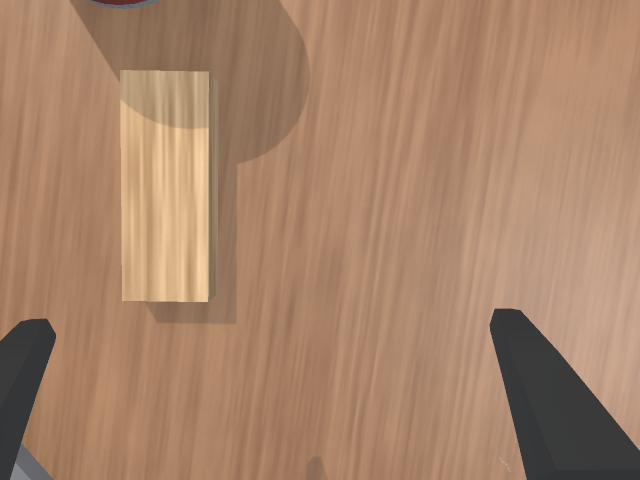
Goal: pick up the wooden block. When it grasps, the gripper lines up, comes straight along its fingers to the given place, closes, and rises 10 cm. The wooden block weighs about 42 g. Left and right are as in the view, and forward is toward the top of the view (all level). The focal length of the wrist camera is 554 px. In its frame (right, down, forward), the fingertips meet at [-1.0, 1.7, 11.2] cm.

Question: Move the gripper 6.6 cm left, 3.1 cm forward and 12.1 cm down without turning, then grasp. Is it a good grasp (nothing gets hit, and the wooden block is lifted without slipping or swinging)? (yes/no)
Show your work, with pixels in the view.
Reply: Open fingertips: [29, 187] and [243, 182]
Their height above the table: 1.5 cm
Way in: clear.
The fingers overlap it by 1.1 cm from their tips.
Width at the pads: 3.4 cm
Once gripped, the pads press on it head-on.
Weight: about 42 g
Center of mass: [171, 188]
The pads can hold that.
Answer: yes
